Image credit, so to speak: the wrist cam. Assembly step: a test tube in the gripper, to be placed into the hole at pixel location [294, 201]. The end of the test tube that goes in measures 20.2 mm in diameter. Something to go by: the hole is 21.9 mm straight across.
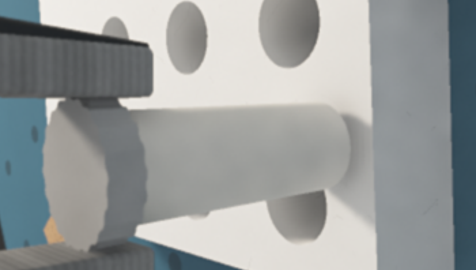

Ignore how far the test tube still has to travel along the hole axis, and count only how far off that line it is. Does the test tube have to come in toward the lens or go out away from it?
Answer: out
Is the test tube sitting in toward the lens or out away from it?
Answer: in
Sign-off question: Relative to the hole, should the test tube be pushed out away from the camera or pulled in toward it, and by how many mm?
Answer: Out away from the camera, 14.8 mm
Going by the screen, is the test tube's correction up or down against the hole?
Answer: The correction is down on the screen.
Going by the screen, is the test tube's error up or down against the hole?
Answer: The error is up on the screen.
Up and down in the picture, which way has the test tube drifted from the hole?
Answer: Up
